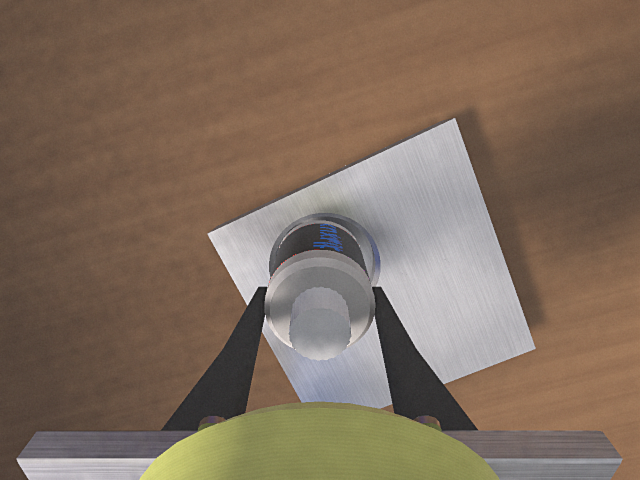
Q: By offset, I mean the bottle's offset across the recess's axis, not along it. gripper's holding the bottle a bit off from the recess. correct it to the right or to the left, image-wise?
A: to the right
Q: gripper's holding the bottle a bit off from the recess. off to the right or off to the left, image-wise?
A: to the left
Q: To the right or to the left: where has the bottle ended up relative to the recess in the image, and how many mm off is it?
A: To the left, 2.2 mm
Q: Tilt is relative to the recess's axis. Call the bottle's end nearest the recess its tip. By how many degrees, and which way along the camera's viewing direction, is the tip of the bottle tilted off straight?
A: 5.5° toward the camera
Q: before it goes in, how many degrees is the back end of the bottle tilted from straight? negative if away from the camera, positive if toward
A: -5.5°
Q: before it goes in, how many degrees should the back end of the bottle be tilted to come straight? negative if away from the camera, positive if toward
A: +5.5°
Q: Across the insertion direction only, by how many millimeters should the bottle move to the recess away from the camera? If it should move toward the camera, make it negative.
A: +6.0 mm
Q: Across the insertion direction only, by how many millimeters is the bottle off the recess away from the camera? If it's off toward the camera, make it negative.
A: -6.0 mm
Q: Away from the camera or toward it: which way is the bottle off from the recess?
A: toward
